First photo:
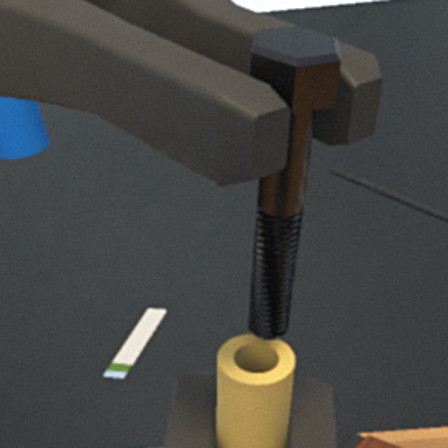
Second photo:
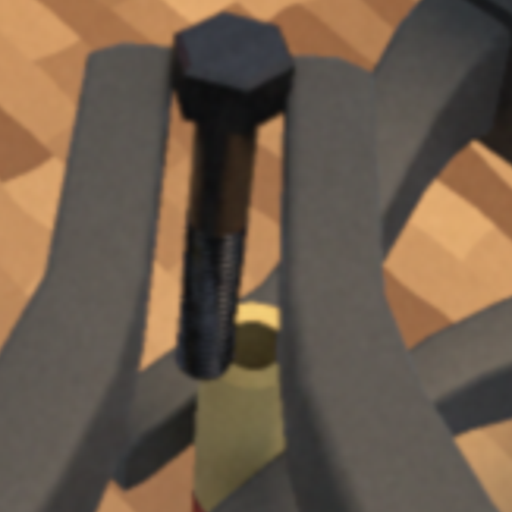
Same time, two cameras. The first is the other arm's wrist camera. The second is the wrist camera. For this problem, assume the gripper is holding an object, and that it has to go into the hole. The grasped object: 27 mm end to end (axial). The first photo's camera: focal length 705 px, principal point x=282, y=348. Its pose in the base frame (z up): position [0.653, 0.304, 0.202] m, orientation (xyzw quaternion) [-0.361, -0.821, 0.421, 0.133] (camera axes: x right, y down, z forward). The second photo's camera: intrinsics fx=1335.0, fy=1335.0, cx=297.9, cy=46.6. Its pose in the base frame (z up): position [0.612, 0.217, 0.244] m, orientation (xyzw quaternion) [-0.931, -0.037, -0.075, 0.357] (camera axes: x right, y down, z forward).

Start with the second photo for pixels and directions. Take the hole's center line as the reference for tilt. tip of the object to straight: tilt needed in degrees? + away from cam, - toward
+3°
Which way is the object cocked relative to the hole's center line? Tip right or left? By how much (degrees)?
Left, 1°
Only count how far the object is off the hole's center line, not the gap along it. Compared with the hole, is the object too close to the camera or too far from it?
Too close
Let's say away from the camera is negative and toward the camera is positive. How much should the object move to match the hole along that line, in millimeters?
-2 mm
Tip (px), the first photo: x=267, y=327
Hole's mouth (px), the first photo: x=256, y=358
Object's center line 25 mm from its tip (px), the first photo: x=294, y=67
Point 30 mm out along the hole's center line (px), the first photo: x=276, y=11
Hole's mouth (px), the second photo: x=253, y=344
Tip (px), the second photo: x=203, y=359
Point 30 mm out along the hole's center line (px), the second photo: x=287, y=6
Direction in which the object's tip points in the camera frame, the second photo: [-0.11, 0.79, 0.60]
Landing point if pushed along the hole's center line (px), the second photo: x=203, y=365
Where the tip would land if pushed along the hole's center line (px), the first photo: x=267, y=333
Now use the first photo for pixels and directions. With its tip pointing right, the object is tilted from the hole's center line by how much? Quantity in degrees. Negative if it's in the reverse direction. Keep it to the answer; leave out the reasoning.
-1
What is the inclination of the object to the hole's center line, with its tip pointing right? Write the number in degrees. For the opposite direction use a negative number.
-1
